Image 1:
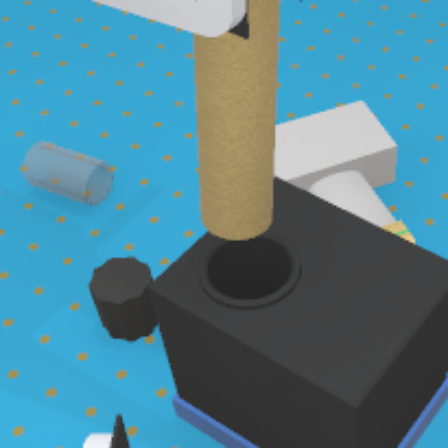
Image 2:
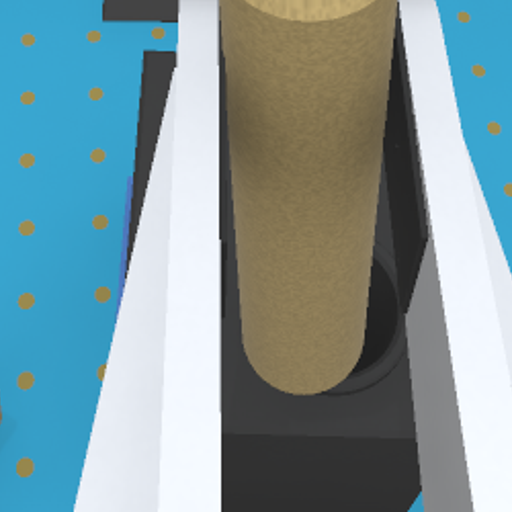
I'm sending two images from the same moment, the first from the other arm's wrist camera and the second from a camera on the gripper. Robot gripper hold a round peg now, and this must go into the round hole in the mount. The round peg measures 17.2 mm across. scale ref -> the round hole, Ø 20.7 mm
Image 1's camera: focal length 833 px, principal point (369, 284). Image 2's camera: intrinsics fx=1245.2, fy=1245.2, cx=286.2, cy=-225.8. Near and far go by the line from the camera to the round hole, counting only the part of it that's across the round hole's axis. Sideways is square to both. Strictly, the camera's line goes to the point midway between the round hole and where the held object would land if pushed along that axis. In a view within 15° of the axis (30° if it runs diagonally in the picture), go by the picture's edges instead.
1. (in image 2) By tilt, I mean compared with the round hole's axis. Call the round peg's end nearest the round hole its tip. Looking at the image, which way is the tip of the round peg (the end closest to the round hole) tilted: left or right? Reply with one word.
right
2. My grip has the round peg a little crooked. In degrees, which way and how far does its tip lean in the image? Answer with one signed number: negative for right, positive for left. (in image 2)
-7.0°
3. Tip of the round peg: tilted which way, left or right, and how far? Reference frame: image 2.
7.0° to the right
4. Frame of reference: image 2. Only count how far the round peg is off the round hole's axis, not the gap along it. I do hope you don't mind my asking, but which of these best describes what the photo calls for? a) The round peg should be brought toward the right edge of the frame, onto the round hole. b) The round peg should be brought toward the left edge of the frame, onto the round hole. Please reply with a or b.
a
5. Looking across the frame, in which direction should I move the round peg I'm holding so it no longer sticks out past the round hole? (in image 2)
To the right.
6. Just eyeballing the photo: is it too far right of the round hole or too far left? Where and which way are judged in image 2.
It's too far left.
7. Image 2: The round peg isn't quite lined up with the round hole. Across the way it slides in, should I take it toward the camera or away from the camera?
away
